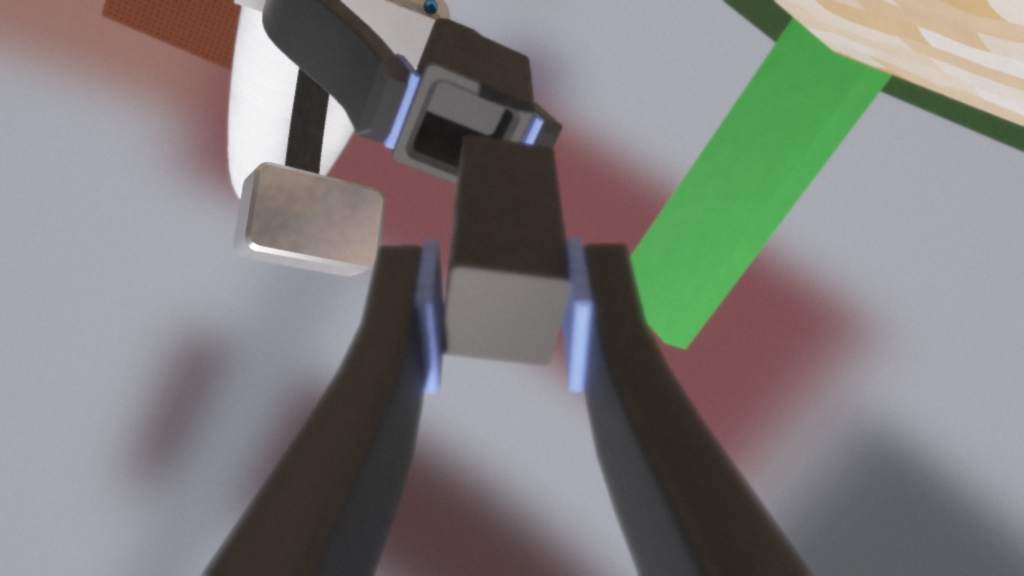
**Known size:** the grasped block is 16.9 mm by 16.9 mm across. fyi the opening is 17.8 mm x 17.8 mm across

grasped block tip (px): (502,181)
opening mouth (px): (462,134)
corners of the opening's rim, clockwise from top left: (438,82), (515,115), (483,180), (410,152)
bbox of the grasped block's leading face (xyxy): [452, 133, 555, 223]
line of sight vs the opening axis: 27°
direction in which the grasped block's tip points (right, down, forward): [-0.02, -0.63, 0.78]
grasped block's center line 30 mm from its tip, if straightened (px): (504,280)
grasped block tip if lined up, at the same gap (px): (457,194)
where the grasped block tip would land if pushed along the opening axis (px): (501,121)
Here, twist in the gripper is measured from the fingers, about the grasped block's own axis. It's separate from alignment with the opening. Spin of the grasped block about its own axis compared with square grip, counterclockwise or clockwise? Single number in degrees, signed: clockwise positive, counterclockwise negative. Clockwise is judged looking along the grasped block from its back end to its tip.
10
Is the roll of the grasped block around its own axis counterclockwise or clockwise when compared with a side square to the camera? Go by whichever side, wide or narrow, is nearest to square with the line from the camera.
clockwise
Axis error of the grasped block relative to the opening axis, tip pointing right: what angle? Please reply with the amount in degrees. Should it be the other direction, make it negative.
0
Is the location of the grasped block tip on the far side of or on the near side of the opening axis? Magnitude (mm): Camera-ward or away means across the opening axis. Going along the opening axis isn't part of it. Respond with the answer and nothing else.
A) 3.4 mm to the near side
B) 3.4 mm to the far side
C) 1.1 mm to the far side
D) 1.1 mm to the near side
A
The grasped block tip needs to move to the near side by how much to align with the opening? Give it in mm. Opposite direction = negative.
-3.4
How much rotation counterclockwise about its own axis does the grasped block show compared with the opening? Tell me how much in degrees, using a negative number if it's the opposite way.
15
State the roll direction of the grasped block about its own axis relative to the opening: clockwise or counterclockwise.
counterclockwise
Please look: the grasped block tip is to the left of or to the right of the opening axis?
right
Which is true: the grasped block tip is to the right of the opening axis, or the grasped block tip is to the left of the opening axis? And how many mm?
right, 8.5 mm
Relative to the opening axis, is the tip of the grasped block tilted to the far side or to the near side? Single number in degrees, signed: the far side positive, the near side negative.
1
